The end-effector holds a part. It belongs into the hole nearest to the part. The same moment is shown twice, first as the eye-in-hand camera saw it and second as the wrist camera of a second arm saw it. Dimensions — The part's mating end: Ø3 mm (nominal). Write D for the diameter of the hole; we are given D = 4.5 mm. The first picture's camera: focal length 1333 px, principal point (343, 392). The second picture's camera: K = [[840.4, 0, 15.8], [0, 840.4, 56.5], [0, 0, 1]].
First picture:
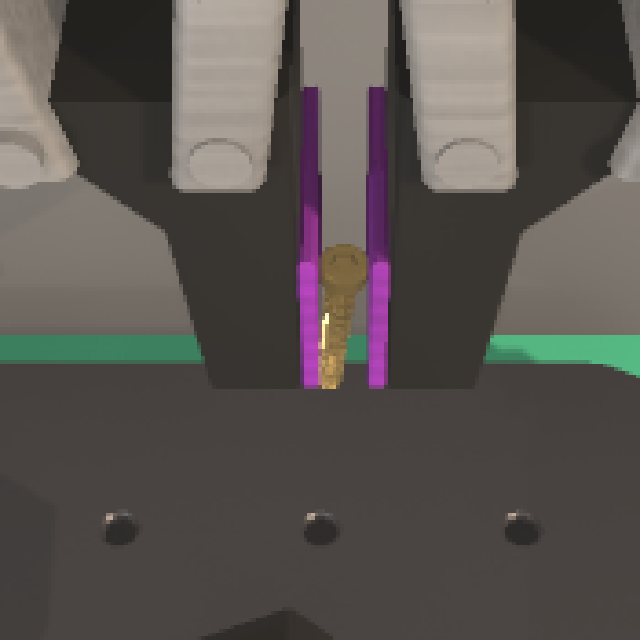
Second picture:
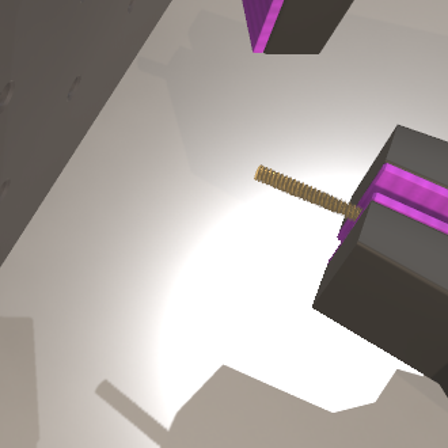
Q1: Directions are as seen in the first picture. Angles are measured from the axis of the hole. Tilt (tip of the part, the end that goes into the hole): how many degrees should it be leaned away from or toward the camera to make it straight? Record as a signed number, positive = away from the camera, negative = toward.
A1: -9.1°

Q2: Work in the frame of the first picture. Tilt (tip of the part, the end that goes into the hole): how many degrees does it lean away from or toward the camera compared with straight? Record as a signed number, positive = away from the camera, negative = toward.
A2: 9.1°

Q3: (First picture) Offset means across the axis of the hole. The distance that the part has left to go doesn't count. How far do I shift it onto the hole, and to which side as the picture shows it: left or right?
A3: 1.3 mm to the left

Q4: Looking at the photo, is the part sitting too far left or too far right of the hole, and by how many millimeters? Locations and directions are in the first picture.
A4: Too far right, 1.3 mm

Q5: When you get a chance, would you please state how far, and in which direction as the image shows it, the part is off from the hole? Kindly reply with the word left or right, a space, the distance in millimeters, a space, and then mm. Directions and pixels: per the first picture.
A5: right 1.3 mm

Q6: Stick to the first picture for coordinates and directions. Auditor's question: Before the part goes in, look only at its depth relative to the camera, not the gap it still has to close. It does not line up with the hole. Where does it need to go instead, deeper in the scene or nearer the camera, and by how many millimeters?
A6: Deeper in the scene, 1.9 mm

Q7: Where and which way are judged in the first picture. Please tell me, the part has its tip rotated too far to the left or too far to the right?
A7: Too far to the left.

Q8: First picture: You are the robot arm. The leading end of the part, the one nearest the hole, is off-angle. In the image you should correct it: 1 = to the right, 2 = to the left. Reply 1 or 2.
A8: 1

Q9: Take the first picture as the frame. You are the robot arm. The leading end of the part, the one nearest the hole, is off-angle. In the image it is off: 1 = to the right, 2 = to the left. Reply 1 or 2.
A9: 2
